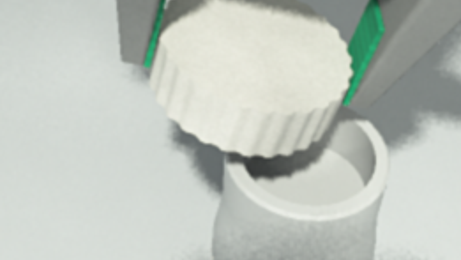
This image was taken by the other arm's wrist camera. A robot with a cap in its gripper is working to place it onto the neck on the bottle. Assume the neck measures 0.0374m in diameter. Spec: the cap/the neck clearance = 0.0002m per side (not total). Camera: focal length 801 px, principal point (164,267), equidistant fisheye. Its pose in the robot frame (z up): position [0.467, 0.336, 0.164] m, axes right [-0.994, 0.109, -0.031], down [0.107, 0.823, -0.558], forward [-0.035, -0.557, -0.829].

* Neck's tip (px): (308,151)
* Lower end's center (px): (242,84)
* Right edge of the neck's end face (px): (387,161)
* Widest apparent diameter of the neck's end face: 160 px
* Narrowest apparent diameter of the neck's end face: 118 px
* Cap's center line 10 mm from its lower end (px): (254,50)
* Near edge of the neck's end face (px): (304,214)
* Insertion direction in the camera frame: [0.03, 0.56, 0.83]
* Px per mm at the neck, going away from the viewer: 3.3
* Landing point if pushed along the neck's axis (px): (240,120)
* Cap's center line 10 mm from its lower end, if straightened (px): (244,49)
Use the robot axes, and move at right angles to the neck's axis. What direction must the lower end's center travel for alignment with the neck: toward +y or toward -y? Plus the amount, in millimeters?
11.3 mm +y
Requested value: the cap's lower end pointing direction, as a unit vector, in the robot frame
[0.21, -0.03, -0.98]
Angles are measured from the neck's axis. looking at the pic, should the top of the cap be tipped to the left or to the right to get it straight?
left
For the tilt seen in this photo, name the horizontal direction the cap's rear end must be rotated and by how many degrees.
Left, 12°
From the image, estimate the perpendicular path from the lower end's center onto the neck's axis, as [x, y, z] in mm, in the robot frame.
[-13.5, 11.3, 0.0]
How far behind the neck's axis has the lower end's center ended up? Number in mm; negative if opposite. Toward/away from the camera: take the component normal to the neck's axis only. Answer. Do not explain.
+7.3
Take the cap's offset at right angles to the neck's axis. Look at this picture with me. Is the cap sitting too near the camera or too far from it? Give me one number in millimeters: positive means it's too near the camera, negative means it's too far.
-7.3 mm
